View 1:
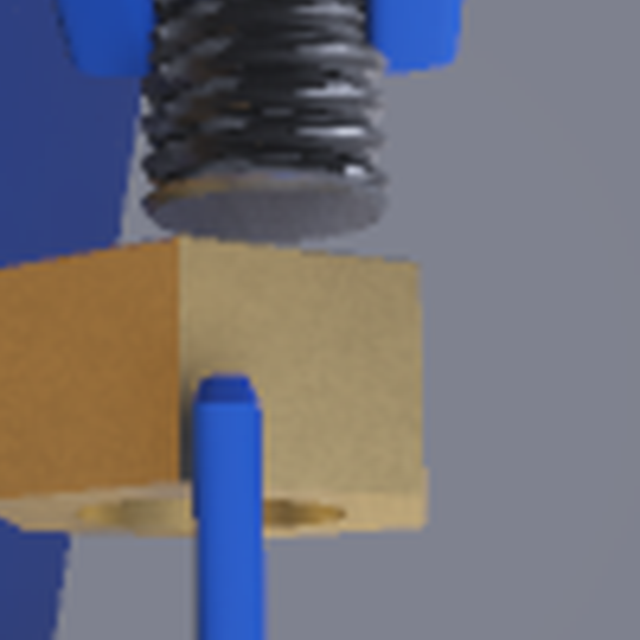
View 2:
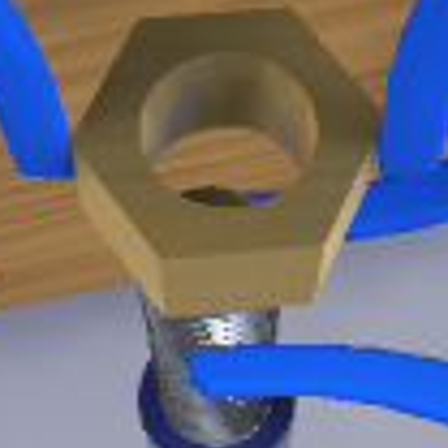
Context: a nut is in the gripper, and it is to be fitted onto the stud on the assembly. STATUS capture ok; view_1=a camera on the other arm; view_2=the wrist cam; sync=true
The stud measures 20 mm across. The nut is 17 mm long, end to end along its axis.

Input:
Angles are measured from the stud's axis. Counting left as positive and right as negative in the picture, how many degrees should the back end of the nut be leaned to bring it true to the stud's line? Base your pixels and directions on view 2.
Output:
2°

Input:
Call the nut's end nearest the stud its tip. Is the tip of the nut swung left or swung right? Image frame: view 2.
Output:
It's swung left.

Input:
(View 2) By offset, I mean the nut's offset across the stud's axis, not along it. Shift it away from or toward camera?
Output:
Toward

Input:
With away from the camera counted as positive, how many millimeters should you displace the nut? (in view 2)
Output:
-4.2 mm

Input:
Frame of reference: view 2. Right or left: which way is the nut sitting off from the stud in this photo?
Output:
right

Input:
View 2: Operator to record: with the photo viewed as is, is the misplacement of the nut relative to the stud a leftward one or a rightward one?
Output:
Rightward
